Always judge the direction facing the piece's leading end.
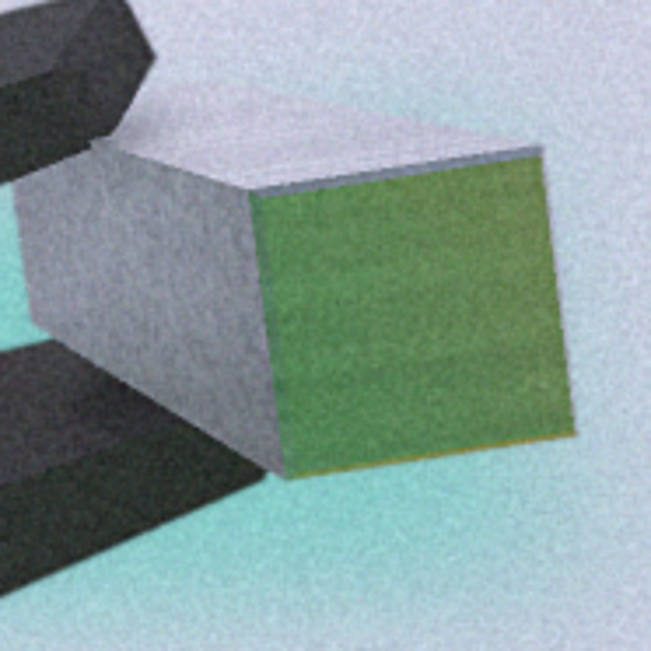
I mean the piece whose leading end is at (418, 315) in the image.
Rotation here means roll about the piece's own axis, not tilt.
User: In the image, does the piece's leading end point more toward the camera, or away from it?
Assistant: Toward
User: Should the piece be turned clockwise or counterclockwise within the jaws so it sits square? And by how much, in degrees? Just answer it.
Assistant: 20° counterclockwise
